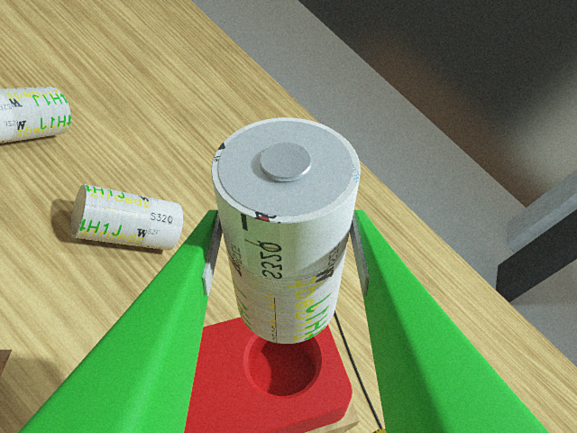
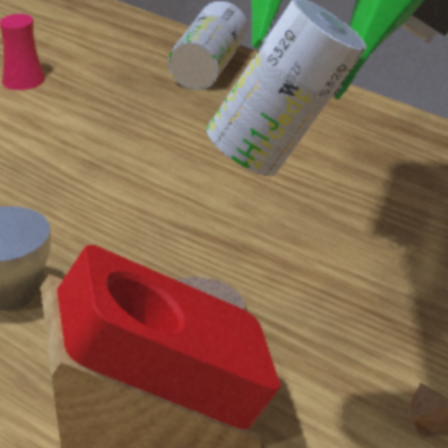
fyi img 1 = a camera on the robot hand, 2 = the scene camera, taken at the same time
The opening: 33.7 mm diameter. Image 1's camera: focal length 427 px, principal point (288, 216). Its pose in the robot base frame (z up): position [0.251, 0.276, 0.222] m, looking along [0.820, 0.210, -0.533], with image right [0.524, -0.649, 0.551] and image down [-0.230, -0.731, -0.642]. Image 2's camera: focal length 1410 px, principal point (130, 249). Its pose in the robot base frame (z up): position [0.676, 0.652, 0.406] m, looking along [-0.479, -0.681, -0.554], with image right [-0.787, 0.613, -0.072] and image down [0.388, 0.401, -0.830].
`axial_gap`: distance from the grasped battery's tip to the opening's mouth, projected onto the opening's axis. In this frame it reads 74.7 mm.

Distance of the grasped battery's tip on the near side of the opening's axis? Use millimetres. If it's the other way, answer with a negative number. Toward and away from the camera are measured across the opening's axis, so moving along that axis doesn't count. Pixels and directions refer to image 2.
-6.8

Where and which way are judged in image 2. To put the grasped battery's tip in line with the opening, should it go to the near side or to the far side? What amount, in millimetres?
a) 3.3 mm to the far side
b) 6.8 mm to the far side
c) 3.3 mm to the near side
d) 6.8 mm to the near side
d

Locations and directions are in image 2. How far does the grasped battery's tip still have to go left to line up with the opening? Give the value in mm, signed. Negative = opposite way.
-3.3
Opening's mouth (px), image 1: (282, 358)
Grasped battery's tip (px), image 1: (286, 296)
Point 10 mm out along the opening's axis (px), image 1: (282, 350)
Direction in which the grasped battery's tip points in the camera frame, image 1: [0.00, 0.63, 0.78]
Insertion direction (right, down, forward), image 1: [0.00, 0.63, 0.78]
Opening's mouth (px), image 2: (146, 301)
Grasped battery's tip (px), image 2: (241, 150)
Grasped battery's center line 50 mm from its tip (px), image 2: (313, 47)
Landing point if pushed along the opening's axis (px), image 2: (143, 291)
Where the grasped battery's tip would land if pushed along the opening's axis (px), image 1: (287, 373)
